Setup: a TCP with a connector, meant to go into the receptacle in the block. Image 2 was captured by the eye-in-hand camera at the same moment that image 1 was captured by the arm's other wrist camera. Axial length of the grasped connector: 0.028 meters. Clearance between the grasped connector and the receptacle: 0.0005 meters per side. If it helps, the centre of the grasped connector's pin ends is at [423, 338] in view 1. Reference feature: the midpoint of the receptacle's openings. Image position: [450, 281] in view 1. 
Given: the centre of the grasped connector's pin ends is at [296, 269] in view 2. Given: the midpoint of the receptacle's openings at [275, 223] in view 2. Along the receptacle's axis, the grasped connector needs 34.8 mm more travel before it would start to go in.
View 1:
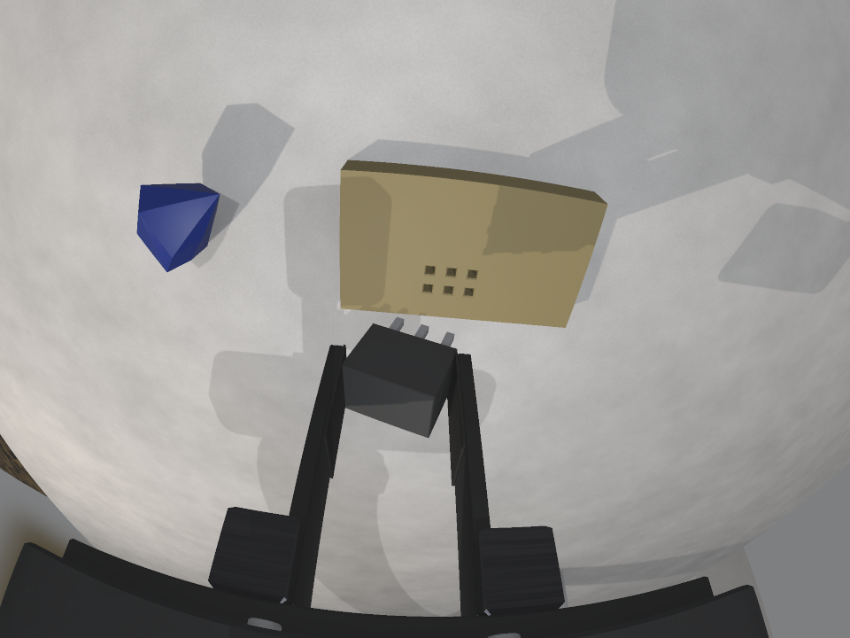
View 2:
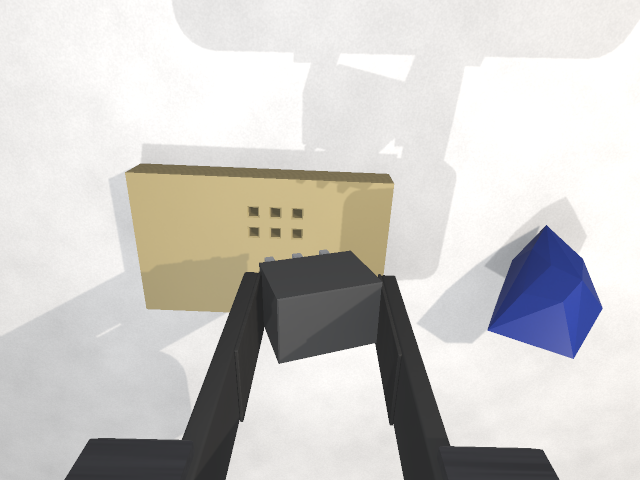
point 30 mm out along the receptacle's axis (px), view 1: [455, 331]
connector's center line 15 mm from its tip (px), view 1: [405, 370]
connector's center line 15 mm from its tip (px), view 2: [312, 294]
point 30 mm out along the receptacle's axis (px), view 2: [264, 260]
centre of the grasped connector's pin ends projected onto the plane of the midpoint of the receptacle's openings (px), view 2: [302, 224]
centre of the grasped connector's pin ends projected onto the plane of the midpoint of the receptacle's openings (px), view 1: [424, 279]
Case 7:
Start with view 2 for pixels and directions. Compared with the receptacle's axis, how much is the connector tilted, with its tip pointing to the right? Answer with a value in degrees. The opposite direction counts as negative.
-19
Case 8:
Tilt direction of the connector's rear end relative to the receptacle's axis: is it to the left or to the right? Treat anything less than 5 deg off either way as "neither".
right
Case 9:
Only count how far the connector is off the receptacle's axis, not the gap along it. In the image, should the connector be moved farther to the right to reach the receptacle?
No
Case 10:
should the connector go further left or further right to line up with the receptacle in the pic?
further left
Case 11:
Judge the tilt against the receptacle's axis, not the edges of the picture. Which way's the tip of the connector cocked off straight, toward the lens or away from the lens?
Away
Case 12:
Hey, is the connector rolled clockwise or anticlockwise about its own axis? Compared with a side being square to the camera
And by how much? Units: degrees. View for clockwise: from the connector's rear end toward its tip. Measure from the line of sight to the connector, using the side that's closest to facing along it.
clockwise, 29 deg
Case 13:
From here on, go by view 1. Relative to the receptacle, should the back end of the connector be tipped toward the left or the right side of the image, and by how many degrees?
Toward the right side, 20 degrees
